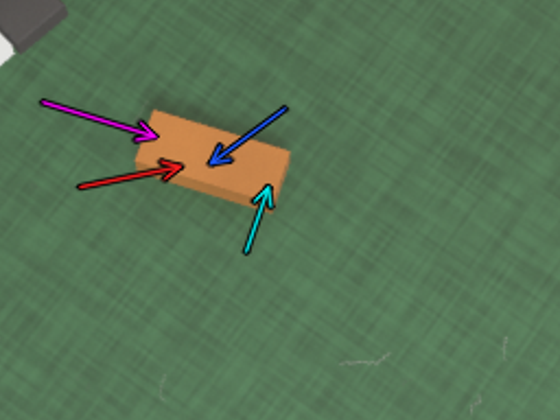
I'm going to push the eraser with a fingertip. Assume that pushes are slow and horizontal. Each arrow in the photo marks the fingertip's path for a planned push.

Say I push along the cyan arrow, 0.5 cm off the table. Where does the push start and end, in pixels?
From (246, 252) to (268, 187)

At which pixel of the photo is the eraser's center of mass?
(213, 161)

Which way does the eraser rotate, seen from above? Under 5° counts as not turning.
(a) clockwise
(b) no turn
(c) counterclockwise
c
